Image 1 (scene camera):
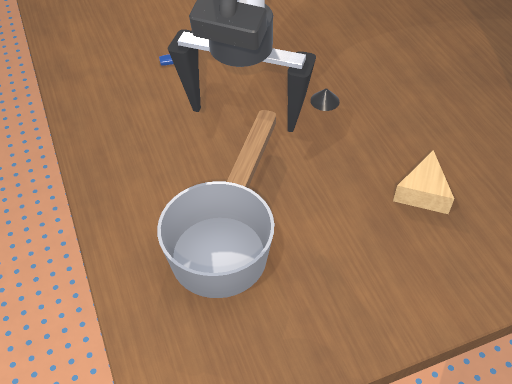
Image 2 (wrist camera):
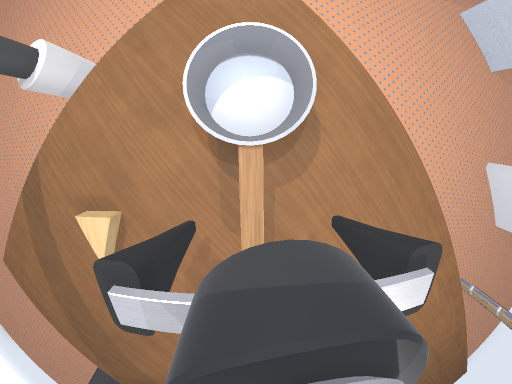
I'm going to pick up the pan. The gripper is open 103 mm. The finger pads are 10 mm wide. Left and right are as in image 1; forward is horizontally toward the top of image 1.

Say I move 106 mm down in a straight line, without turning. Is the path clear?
No.
